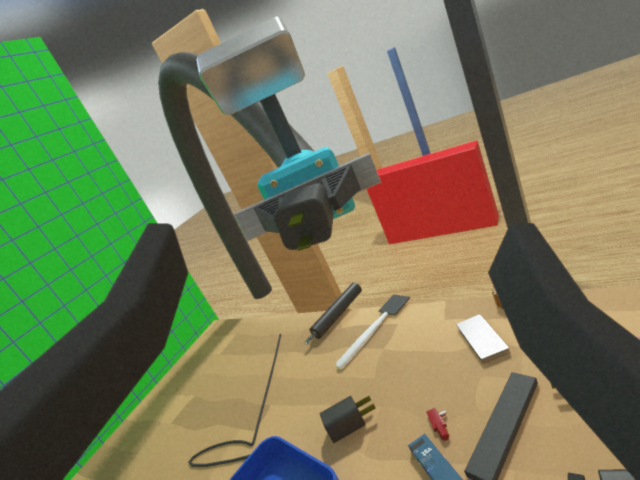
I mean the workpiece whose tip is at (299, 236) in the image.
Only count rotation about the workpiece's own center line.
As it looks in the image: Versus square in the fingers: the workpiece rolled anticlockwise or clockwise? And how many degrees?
Clockwise, 5.9 degrees

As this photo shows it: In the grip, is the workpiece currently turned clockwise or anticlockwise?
Clockwise

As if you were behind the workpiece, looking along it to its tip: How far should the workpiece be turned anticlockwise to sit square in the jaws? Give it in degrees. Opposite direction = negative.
-5.9
